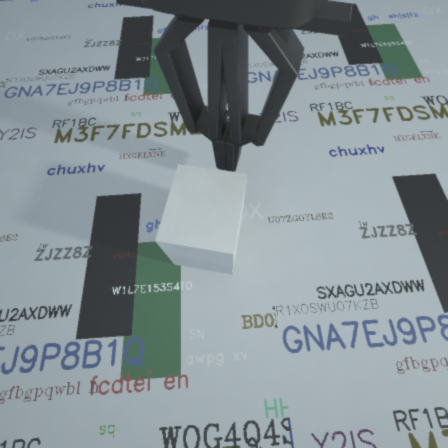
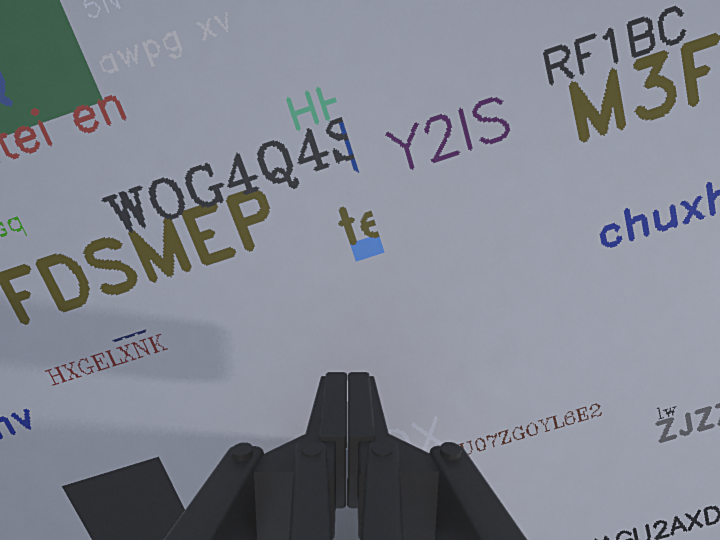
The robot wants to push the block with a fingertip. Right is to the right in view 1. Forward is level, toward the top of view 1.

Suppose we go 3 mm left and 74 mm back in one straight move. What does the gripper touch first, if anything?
The block
